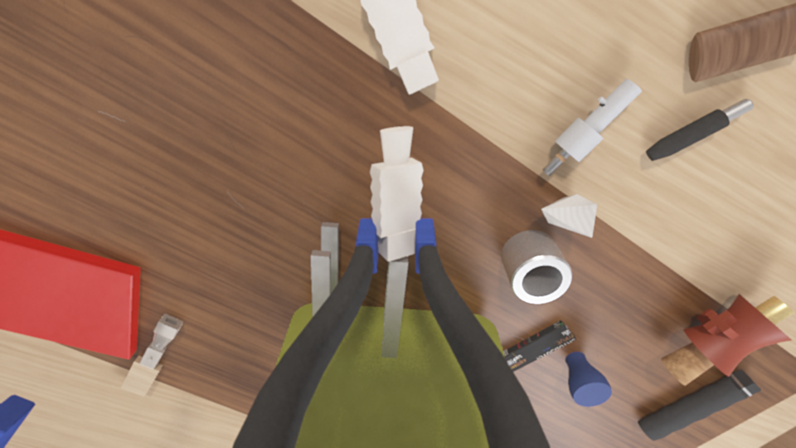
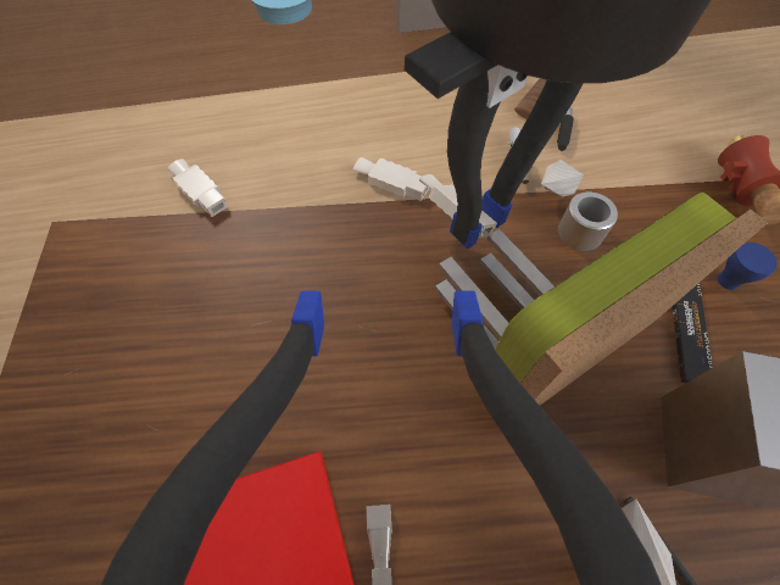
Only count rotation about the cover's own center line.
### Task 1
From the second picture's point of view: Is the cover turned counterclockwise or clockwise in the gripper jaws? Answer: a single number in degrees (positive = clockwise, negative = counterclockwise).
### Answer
30.4
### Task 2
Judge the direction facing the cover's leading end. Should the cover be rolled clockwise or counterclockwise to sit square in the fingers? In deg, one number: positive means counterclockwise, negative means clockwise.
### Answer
30.4
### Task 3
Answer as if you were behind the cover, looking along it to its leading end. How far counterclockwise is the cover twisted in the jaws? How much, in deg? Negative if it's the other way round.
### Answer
30.4
